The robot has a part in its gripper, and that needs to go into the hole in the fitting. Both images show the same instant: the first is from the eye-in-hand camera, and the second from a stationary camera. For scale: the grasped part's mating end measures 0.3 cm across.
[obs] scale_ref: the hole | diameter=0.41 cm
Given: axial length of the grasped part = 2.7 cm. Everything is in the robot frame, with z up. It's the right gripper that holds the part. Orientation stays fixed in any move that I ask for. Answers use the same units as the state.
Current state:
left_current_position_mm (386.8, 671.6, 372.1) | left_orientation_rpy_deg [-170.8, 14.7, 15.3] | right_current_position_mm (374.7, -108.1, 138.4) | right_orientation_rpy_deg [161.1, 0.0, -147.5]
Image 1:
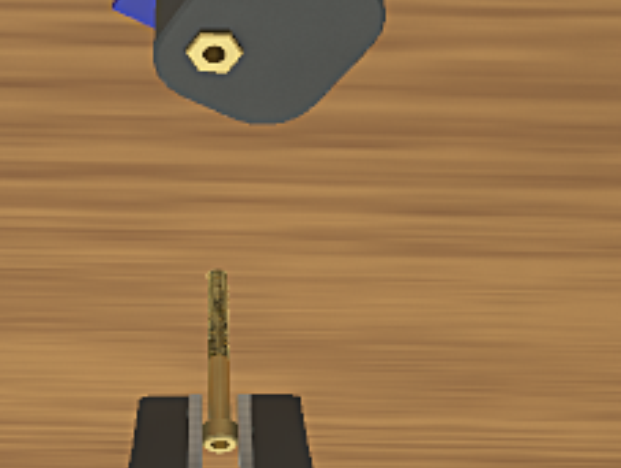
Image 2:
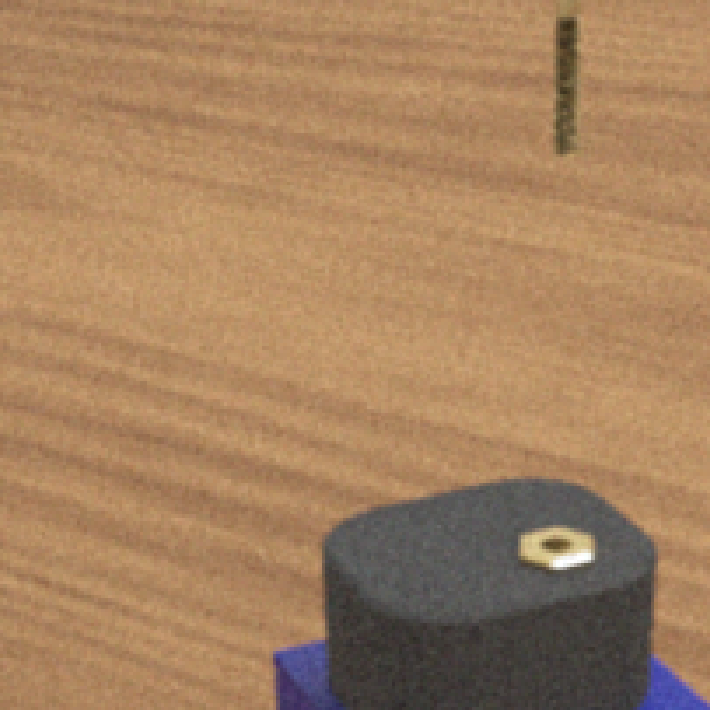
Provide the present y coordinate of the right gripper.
-108.1 mm

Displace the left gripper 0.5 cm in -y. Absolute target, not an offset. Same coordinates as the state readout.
(386.8, 666.6, 372.1)
